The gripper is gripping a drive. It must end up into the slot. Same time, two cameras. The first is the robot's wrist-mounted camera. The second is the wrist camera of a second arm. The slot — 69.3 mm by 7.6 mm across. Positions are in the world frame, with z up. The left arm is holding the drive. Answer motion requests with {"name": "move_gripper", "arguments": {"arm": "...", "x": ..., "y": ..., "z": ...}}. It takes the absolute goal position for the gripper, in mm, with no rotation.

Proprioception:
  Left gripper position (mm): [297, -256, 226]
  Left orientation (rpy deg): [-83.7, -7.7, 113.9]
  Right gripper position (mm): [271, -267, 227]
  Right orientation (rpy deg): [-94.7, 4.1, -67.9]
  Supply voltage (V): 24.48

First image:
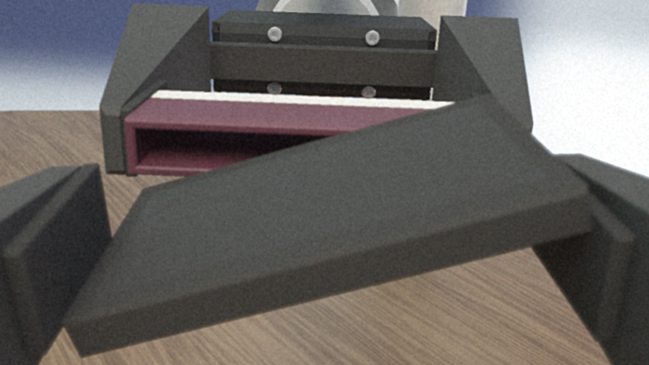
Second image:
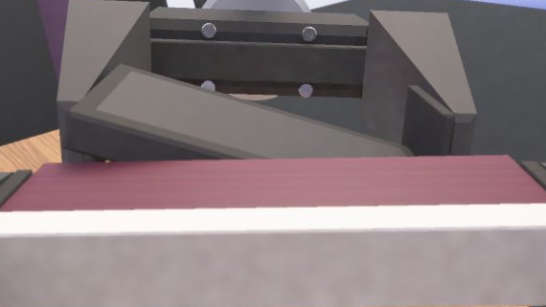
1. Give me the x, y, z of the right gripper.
[271, -267, 227]

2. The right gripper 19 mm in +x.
{"name": "move_gripper", "arguments": {"arm": "right", "x": 290, "y": -267, "z": 227}}
